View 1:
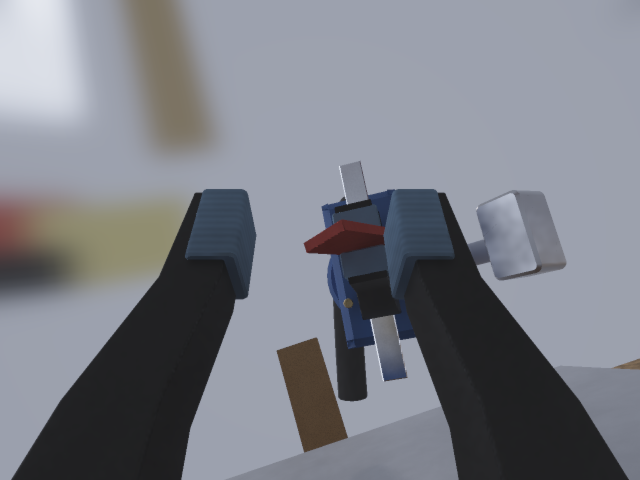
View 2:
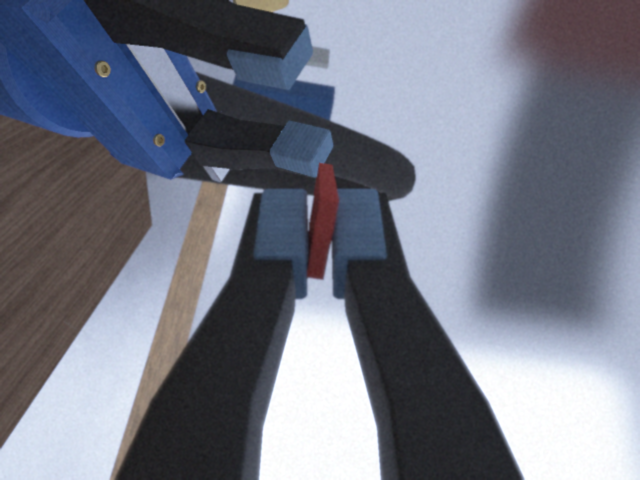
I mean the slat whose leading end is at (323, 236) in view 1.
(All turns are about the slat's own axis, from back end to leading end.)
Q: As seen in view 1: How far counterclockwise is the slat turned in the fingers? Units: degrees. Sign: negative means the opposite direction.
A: 10
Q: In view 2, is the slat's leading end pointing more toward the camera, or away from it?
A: away
